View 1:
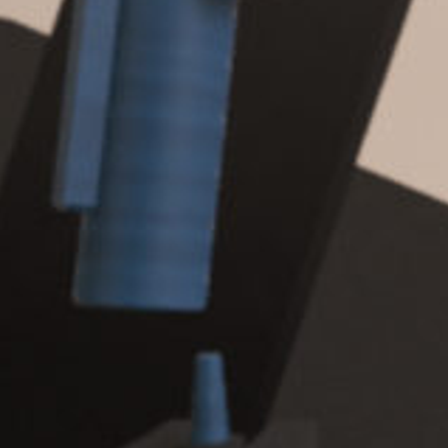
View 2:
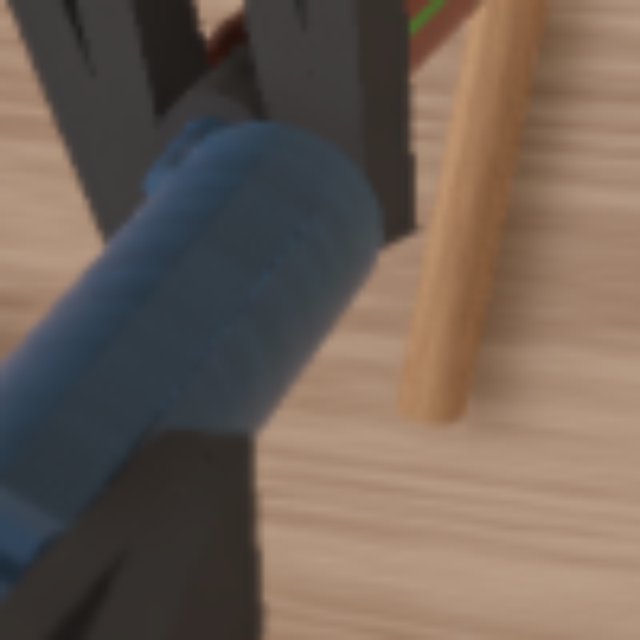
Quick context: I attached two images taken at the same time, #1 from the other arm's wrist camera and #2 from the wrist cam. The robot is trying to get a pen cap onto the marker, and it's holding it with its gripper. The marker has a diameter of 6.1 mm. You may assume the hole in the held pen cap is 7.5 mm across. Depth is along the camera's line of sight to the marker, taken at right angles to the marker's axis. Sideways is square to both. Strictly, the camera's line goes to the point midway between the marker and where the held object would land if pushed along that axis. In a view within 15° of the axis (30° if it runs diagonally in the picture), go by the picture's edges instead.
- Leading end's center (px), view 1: (139, 306)
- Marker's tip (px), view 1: (208, 355)
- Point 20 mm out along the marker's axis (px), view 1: (205, 119)
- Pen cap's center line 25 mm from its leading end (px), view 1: (171, 20)
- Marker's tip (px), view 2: (162, 186)
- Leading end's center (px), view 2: (277, 219)
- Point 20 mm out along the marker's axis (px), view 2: (5, 322)
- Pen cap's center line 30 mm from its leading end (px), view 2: (19, 543)
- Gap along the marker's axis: 4 mm
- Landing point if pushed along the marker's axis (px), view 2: (301, 195)
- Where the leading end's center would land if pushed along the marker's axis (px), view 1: (140, 351)

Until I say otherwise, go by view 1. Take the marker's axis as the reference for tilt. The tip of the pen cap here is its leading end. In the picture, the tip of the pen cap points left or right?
left

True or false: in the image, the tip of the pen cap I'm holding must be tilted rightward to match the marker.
True

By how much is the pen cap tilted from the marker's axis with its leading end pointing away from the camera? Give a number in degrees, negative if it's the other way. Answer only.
-4.7

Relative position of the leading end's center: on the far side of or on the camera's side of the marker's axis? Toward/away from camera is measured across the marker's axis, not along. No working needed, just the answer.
Far side

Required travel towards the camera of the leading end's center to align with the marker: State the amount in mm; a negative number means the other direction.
4
